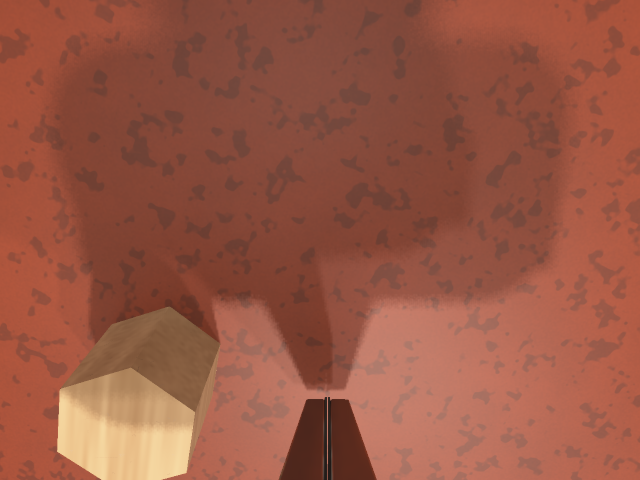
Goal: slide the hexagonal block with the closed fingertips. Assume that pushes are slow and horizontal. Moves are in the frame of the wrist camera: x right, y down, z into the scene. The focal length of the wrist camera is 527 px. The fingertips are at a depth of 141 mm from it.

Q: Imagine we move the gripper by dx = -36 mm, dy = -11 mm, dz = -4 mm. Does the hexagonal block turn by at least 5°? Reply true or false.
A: true

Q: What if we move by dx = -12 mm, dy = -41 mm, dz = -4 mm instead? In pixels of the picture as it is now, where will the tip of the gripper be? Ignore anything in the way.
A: (280, 269)

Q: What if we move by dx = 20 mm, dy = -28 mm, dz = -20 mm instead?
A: (416, 328)

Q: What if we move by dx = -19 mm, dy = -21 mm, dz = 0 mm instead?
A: (258, 342)
